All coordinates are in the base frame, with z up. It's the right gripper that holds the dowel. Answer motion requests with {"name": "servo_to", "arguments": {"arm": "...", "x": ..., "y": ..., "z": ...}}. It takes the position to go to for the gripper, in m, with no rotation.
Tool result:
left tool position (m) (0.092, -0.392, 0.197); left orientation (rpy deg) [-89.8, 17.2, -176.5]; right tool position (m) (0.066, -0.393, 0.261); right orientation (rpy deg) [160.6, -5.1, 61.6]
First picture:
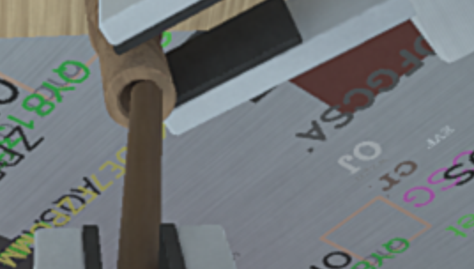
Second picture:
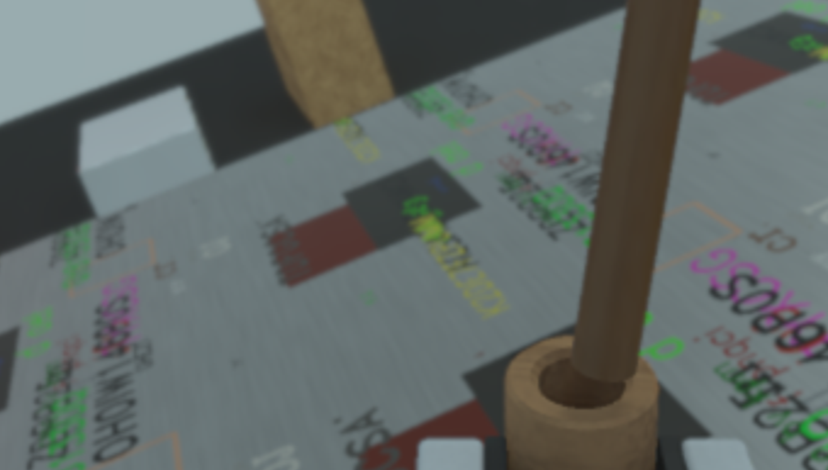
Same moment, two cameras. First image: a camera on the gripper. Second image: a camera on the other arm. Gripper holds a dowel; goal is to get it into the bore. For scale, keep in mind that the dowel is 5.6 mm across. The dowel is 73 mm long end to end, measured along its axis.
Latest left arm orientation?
[-89.8, 17.2, -176.5]
